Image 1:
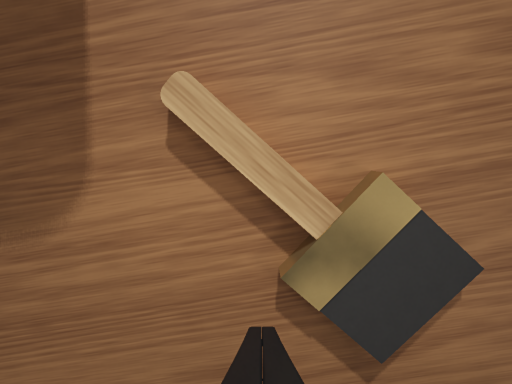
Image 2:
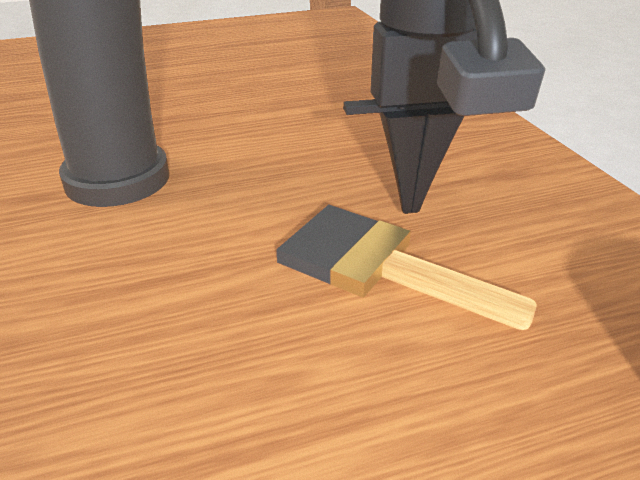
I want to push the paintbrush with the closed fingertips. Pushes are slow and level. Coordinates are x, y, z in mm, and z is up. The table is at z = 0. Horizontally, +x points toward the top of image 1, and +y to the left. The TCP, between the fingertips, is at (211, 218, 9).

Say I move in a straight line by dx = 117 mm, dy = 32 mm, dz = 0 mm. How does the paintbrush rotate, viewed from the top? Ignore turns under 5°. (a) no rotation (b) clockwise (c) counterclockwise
b
